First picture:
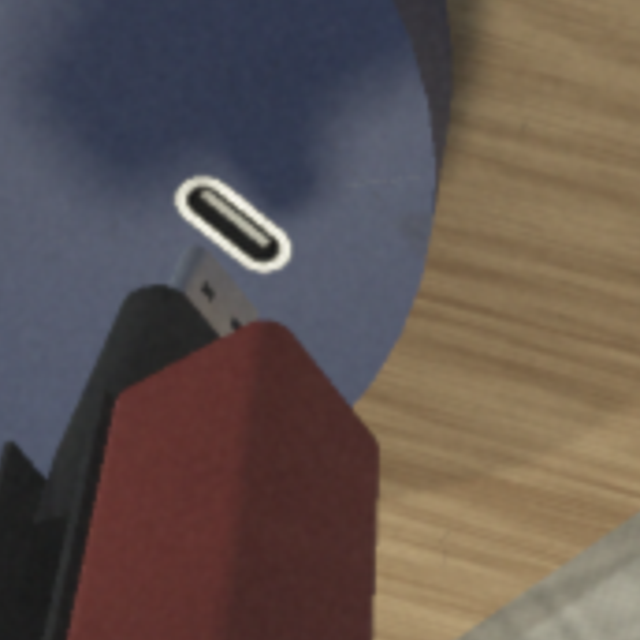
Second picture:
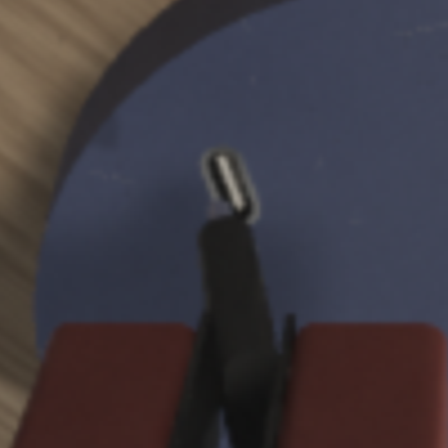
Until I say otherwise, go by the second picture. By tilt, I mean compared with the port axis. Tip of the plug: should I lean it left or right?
Right.

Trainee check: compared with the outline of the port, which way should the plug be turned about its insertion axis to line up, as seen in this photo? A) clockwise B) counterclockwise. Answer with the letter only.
B

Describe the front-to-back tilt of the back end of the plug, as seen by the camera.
Leaning toward the camera

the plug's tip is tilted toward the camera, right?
no

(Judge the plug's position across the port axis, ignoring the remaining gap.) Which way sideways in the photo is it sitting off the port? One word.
left

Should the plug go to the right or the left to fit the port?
It should go to the right.
